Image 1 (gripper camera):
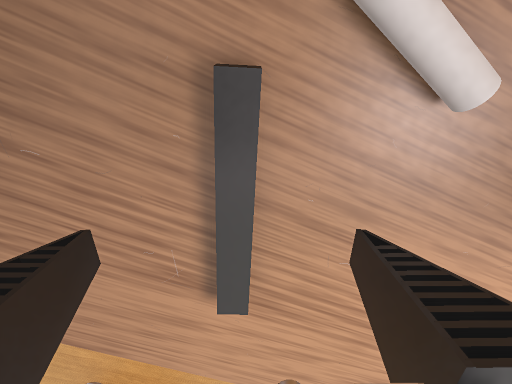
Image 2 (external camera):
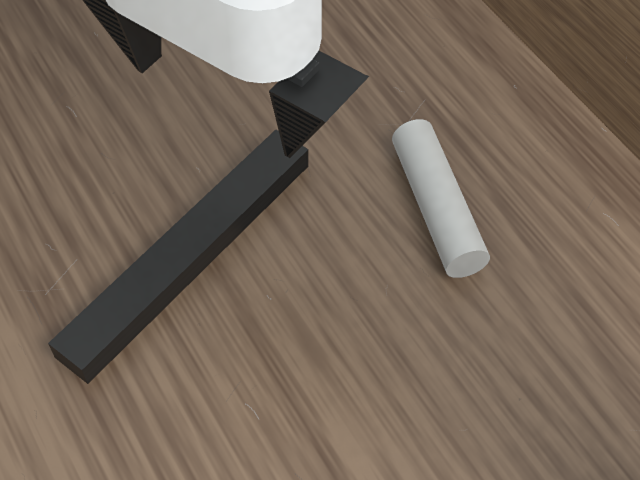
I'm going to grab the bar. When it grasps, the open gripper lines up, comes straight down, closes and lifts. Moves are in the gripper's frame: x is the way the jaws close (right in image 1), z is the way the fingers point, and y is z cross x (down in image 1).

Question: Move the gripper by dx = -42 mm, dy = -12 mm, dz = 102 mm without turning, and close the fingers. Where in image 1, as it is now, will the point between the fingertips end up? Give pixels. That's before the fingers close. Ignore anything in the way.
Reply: (176, 142)

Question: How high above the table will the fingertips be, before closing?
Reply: 6 mm

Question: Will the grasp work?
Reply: No.
